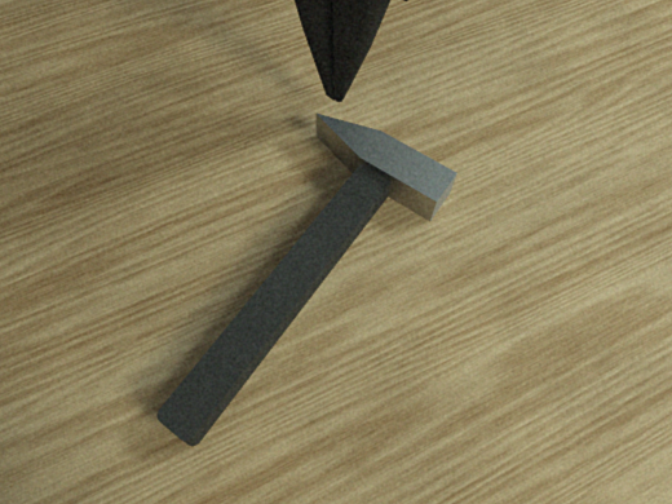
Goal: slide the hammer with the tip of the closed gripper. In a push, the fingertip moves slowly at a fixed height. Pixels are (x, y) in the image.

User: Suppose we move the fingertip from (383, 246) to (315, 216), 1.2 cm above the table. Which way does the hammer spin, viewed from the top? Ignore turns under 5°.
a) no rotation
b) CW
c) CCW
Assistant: b

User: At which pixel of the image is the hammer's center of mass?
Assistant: (379, 179)

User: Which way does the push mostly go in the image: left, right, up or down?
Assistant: left
